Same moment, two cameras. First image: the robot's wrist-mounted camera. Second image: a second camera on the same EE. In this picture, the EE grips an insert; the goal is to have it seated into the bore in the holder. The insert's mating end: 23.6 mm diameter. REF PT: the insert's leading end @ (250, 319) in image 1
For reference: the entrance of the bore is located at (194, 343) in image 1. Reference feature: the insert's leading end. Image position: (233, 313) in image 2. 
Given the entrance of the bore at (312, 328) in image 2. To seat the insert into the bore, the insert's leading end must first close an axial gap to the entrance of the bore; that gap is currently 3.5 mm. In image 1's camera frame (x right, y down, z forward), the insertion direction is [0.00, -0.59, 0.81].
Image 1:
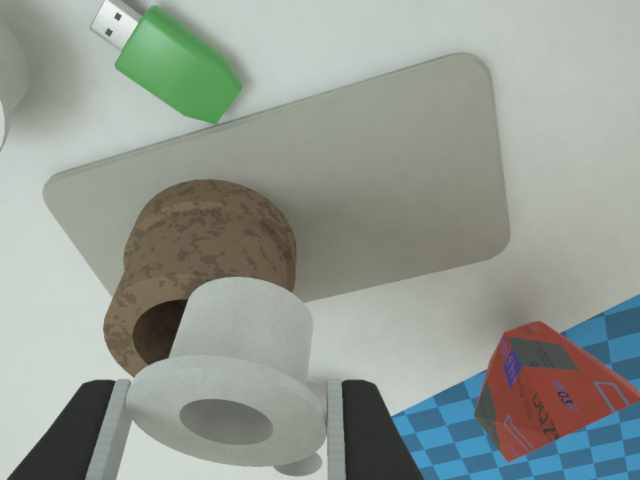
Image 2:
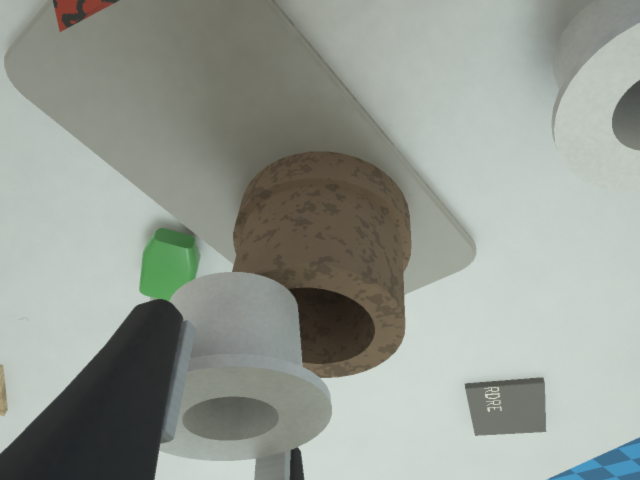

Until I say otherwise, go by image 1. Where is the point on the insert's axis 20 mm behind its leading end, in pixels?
(226, 420)
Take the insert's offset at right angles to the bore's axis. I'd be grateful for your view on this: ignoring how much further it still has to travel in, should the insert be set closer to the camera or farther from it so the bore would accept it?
farther
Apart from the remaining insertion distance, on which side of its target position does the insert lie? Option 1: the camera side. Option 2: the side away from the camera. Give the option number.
1
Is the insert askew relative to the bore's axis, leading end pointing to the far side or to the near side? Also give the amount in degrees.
near side, 9°
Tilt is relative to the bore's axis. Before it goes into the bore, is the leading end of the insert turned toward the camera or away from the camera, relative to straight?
toward
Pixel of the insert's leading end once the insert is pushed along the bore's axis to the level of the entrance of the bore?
(251, 306)
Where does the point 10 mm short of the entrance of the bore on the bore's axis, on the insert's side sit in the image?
(184, 384)
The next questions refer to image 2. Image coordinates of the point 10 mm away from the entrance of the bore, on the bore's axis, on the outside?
(307, 373)
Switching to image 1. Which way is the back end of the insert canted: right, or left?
It's canted left.
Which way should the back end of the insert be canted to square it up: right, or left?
It should be canted right.
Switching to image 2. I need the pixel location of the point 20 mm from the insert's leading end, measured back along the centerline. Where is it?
(231, 417)
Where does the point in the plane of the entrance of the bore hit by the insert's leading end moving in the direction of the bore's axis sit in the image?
(237, 299)
